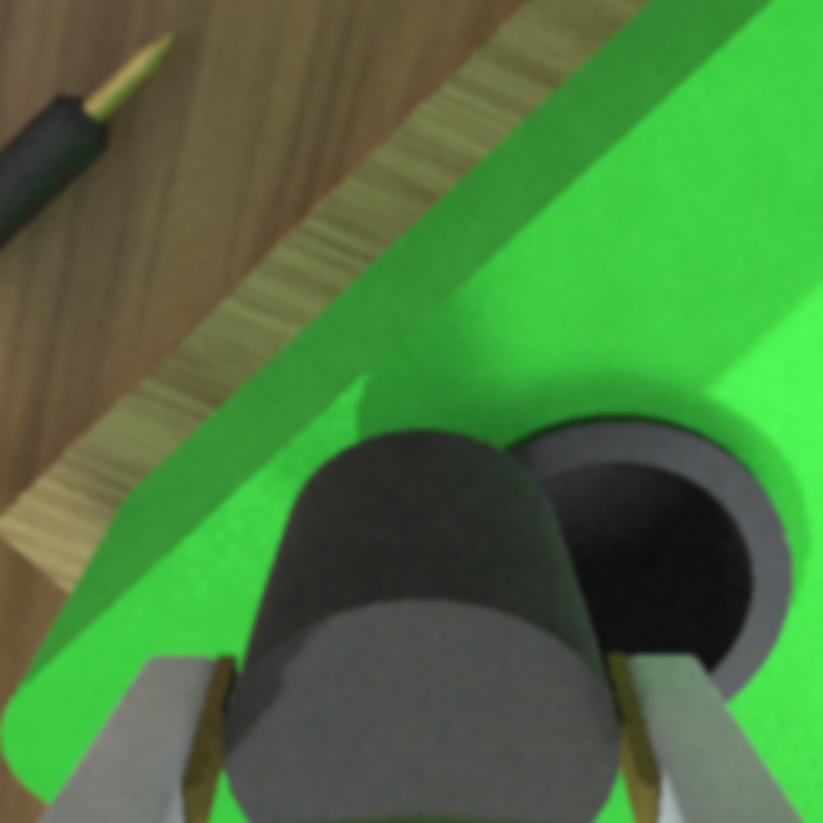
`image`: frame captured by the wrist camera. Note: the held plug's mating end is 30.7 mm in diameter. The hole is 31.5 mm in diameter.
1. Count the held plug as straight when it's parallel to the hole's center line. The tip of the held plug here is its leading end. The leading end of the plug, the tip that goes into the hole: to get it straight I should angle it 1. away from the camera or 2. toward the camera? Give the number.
1
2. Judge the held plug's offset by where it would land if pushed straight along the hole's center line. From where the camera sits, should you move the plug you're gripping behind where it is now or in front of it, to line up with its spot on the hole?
Behind
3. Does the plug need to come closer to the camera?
No.
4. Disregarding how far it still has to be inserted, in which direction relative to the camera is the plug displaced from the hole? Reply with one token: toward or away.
toward
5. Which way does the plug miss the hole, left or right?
left
